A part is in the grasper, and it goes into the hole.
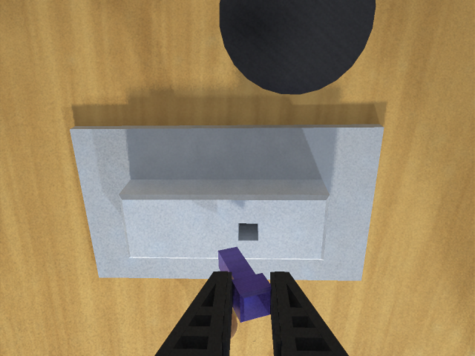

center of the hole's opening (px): (248, 232)
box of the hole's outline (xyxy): [238, 223, 258, 240]
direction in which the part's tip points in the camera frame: [-0.32, -0.31, 0.89]
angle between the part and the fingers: 21 degrees
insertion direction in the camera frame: [0.04, -0.38, 0.92]
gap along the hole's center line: 11.1 mm
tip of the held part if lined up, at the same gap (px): (248, 247)
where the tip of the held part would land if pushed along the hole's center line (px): (229, 241)
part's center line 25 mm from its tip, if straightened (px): (223, 304)
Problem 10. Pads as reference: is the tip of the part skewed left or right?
left
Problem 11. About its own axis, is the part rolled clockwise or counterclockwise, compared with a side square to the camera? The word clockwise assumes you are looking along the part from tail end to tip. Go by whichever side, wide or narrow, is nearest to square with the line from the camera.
clockwise
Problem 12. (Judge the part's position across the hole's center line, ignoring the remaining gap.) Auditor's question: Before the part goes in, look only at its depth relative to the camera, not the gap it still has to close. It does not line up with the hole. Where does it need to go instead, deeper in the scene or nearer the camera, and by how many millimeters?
Nearer the camera, 4.8 mm
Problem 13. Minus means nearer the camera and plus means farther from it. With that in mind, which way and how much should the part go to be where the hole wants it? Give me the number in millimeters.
-4.8 mm
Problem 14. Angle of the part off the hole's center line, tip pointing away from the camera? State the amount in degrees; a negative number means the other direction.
4
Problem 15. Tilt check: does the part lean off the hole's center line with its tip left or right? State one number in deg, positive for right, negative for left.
-21
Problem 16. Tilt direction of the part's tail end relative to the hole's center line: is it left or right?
right
